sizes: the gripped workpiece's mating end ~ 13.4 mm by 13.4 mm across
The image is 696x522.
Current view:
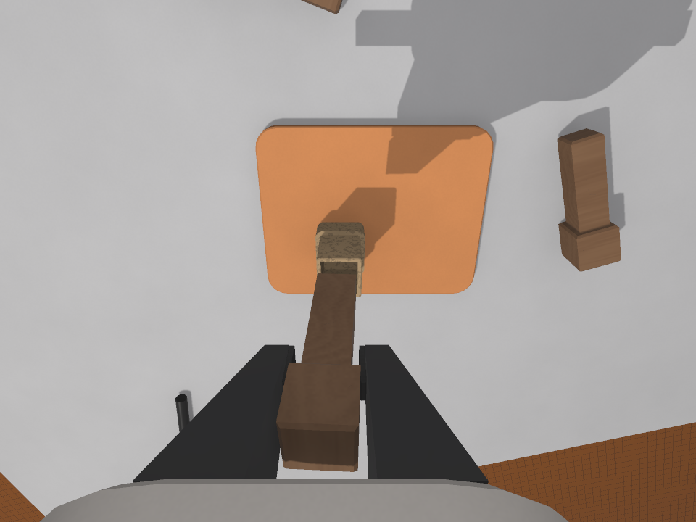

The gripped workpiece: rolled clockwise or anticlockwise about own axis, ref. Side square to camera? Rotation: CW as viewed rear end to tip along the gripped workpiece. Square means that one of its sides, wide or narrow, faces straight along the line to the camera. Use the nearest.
Anticlockwise
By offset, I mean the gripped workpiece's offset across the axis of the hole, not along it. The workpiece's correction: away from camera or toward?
Away from the camera.
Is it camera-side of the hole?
Yes.
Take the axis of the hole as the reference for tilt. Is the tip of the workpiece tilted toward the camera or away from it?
toward
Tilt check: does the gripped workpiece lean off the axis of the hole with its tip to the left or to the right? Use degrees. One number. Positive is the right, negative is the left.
2.5
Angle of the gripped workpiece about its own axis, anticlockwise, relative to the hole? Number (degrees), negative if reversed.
0.0
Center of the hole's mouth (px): (339, 278)
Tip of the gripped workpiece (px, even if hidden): (337, 287)
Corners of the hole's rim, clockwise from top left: (320, 262), (357, 262), (357, 294), (321, 294)
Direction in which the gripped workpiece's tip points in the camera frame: [0.05, -0.57, 0.82]
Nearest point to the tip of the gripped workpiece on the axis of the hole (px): (338, 309)
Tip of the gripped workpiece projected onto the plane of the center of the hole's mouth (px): (338, 258)
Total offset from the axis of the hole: 9 mm
